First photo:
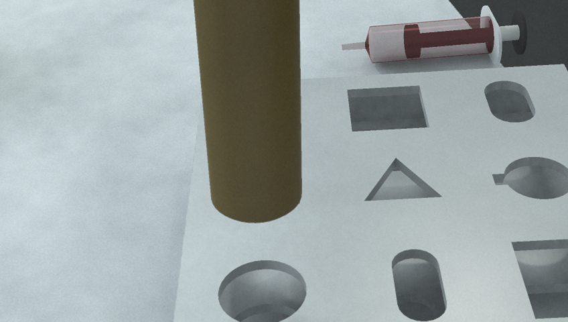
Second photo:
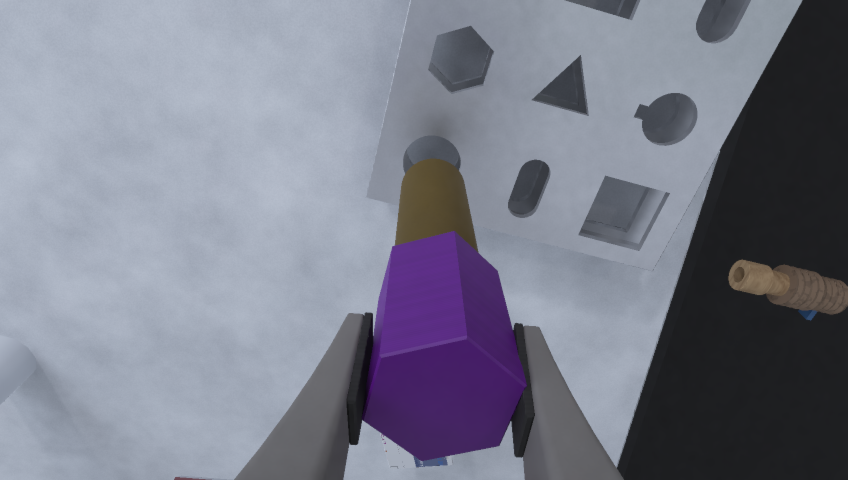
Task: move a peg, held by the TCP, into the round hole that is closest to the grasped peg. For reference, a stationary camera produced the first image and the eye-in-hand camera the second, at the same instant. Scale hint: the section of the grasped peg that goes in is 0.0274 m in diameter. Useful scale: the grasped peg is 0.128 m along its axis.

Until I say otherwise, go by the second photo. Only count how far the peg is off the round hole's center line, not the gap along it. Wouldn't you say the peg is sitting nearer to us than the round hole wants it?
Yes

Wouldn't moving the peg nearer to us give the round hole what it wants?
No

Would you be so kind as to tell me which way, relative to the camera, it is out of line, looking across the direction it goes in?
Toward the camera

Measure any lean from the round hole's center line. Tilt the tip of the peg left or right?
Right

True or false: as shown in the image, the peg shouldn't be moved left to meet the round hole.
False

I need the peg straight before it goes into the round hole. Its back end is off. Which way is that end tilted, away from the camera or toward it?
Toward the camera.

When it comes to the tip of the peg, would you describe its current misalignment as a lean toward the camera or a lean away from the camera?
Away
